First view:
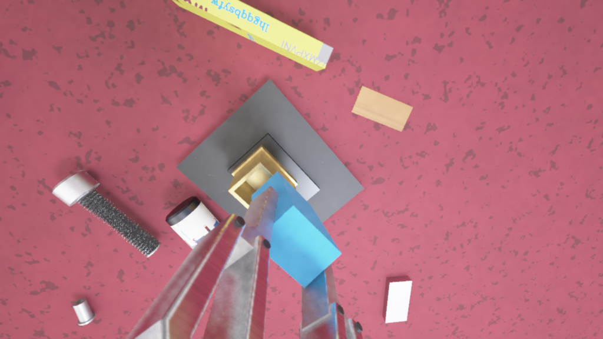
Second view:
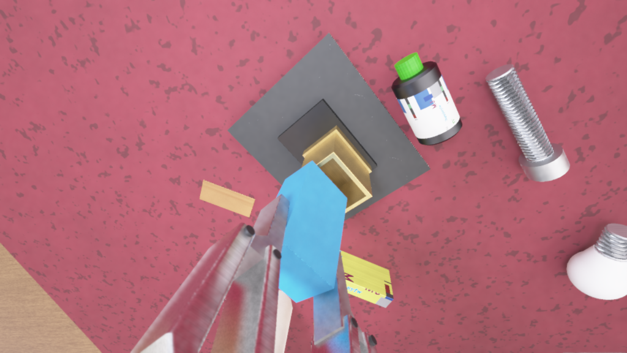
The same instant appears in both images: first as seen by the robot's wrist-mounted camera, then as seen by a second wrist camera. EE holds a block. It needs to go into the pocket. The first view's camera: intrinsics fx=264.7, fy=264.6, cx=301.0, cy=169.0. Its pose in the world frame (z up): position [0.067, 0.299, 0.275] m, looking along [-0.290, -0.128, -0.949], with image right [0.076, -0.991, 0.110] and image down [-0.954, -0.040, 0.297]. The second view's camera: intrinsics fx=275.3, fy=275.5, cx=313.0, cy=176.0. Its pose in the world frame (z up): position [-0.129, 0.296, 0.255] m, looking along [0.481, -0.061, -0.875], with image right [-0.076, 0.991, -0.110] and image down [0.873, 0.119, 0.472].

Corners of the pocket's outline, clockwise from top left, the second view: (303, 179), (332, 157), (366, 196), (337, 214)
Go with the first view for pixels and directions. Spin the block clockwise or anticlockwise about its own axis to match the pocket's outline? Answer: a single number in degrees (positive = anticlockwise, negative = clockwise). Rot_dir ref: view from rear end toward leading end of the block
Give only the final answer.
0.0
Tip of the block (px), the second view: (316, 188)
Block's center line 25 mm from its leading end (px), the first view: (285, 211)
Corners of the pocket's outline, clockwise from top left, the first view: (233, 191), (259, 167), (293, 202), (268, 223)
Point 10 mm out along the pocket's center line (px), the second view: (334, 194)
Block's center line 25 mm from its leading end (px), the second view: (309, 209)
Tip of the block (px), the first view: (281, 200)
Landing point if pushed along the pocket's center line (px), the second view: (316, 185)
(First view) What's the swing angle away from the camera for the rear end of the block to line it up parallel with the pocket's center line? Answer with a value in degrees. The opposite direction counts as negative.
+4.7
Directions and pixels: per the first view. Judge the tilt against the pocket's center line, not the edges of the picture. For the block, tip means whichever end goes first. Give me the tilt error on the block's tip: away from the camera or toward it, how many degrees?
Away from the camera, 4.7°
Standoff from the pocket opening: 5.5 mm
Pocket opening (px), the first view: (264, 196)
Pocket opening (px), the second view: (335, 187)
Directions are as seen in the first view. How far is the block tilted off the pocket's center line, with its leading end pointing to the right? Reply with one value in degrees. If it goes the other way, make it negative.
-4.5
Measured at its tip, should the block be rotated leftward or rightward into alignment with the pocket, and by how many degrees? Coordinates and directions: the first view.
Rightward, 4.5°
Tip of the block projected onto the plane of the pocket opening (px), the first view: (281, 197)
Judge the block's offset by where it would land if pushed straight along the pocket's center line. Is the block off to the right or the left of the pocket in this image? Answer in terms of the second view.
The left
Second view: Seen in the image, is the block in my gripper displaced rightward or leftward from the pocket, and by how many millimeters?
Leftward, 14.3 mm
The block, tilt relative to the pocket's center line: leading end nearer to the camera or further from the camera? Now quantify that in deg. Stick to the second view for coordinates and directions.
5.1° nearer
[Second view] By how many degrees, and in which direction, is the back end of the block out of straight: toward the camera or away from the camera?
5.1°, away from the camera
